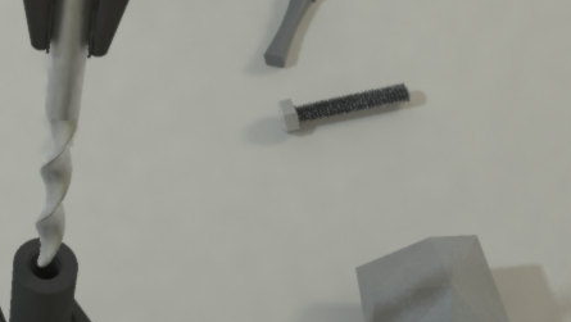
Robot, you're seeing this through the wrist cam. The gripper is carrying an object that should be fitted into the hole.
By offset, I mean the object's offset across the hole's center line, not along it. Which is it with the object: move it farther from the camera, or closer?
Move it farther from the camera, 2 mm.
